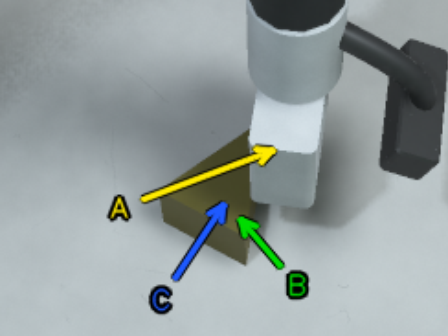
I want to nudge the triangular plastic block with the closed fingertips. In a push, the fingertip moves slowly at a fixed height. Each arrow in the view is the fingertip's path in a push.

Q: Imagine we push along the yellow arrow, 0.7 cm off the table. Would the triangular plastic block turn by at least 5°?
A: Yes.
